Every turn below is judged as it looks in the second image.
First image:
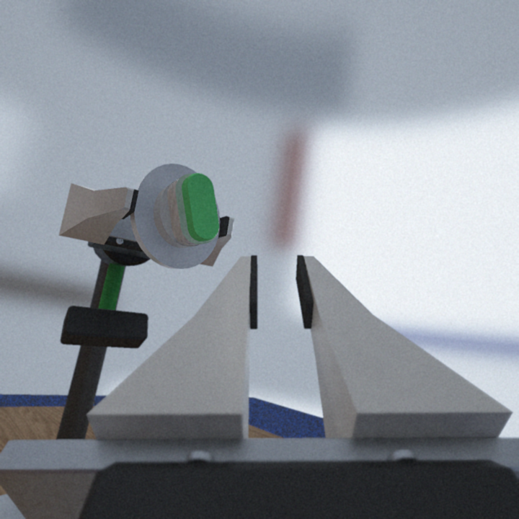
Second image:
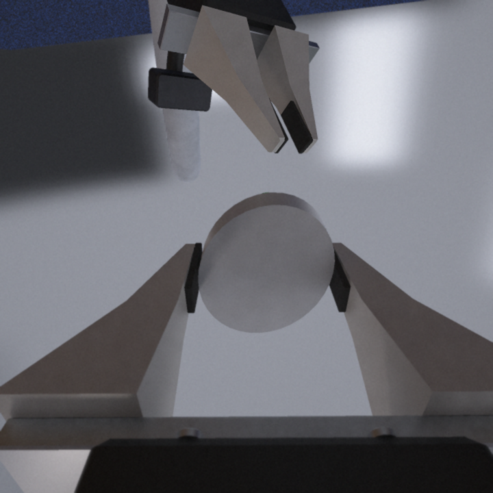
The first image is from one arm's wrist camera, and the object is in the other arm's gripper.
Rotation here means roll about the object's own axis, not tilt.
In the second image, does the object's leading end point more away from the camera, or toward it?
away

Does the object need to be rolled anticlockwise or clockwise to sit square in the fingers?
anticlockwise

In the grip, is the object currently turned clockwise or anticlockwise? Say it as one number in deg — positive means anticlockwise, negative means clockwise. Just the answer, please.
-20
